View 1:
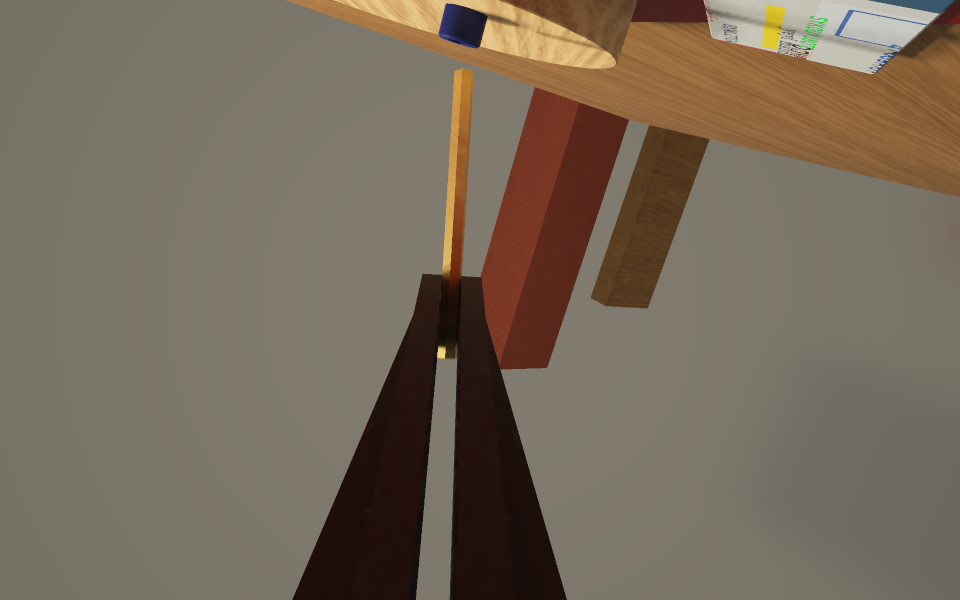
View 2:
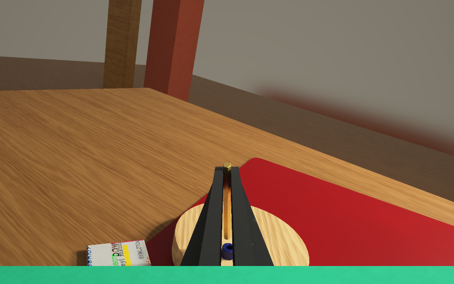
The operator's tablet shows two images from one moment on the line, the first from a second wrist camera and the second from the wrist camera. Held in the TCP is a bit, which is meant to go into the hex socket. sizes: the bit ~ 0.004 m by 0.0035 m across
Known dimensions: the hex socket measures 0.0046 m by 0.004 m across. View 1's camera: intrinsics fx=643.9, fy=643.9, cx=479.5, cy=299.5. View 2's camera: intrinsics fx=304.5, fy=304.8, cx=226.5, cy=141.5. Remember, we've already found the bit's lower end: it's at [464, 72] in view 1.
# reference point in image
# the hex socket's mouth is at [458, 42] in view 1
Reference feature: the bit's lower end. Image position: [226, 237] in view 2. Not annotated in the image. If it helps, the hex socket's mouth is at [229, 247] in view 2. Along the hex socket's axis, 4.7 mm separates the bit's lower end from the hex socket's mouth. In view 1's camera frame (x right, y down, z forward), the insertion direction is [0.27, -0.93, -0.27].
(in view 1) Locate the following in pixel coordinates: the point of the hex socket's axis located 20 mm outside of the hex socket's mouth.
[432, 145]
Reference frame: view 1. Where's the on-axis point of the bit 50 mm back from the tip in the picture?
[449, 325]
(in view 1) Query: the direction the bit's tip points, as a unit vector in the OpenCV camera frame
[0.06, -1.00, 0.04]
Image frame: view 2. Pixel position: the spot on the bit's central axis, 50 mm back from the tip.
[226, 174]
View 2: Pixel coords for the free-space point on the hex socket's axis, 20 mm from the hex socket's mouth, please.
[236, 217]
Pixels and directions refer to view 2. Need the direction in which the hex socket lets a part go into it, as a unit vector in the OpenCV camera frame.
[-0.20, 0.93, 0.32]
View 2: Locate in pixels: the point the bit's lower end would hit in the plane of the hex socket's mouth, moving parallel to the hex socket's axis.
[225, 244]
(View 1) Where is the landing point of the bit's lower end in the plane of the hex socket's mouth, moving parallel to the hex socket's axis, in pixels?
[470, 47]
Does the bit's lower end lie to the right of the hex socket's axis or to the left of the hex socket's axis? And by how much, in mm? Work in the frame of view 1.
Right, 2 mm
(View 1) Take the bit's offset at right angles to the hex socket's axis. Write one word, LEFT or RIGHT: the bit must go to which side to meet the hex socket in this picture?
LEFT
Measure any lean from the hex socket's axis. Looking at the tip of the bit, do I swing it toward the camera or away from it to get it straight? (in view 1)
Toward
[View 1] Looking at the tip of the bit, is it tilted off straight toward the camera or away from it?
Away
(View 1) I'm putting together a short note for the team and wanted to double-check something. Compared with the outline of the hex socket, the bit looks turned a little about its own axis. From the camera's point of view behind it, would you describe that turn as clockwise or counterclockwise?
Counterclockwise
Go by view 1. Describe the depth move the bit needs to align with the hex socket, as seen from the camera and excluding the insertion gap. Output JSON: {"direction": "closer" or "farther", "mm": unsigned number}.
{"direction": "closer", "mm": 2}
